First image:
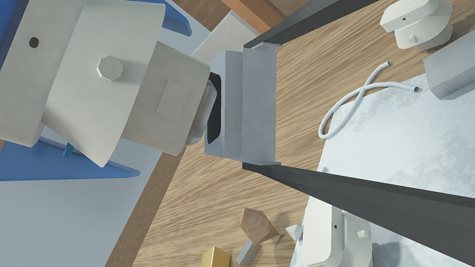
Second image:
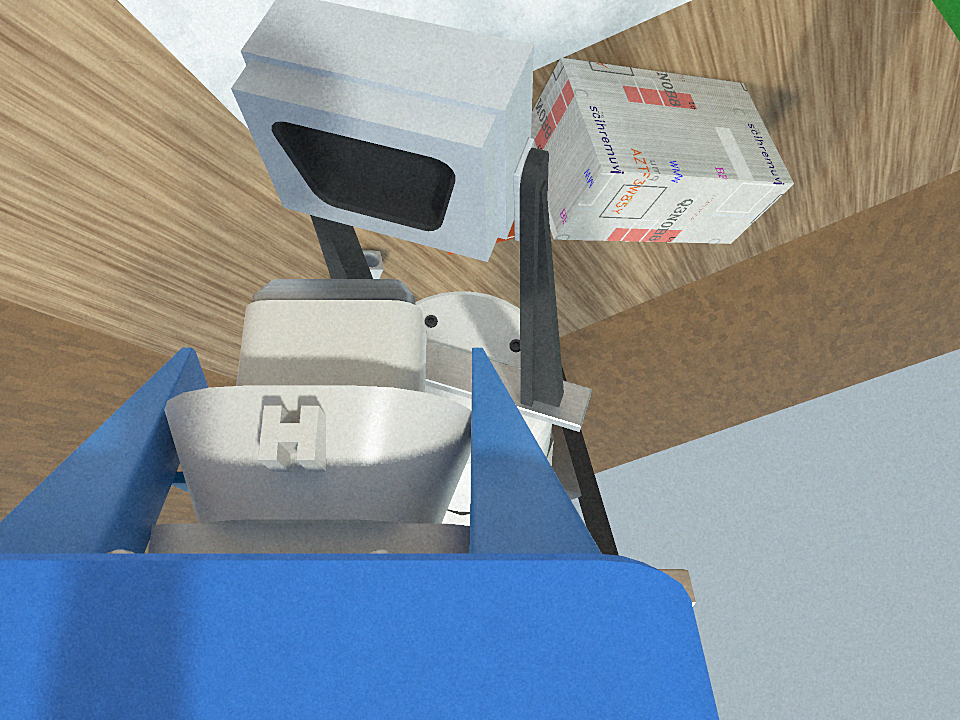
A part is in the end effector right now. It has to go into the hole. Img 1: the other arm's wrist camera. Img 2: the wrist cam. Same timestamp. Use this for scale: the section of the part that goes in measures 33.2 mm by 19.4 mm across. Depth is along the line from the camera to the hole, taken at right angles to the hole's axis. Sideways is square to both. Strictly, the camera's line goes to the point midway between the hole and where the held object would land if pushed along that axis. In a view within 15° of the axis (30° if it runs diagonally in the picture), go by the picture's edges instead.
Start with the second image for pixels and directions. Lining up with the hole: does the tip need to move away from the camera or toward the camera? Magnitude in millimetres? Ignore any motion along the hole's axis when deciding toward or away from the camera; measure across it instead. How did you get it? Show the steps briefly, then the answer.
The second image: tip at x=342, y=296, hole at x=369, y=182
The first image: tip at x=201, y=116, hole at x=213, y=107
Let g be the gap along the axis, d the offset away from the second image's camera, and s the offset to the right in the second image
s ≈ 5.5 mm
In the second image it looks 24.1 mm out along the axis: 0.84 g + 0.55 d - 0.01 s = 24.1
In the first image it looks 4.6 mm out along the axis: 0.96 g - 0.27 d - 0.1 s = 4.6
Solving: g = 12.4 mm, d = 25.0 mm
=> Toward, 25.0 mm

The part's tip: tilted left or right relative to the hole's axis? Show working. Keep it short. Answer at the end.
Tip at x=342, y=296
50 mm back along its center line: x=324, y=532
If it were straight, that would be at x=233, y=513
The difference has a component of 89.5 px right
At about 5.33 px/mm, that's 89.5 / 5.33 = 16.8 mm
Its tail end leans asin(16.8 / 50) = 20° that way, so its tip points left
=> Left

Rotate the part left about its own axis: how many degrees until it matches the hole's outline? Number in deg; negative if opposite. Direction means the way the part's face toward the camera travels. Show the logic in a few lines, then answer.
Across its tip, its midline runs from x=279, y=296 to x=405, y=296
Matched to the hole, that would run from x=280, y=297 to x=404, y=294
So it's rolled about 3° right
=> 3
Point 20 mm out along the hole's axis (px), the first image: x=171, y=105
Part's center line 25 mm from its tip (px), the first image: x=140, y=91
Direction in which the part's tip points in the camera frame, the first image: [0.84, 0.33, 0.43]
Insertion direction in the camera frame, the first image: [0.94, 0.01, 0.35]
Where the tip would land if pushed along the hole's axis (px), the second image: x=364, y=250
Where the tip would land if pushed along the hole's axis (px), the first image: x=231, y=116

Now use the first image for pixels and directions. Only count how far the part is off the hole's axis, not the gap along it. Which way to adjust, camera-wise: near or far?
Far.

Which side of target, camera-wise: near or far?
Near.
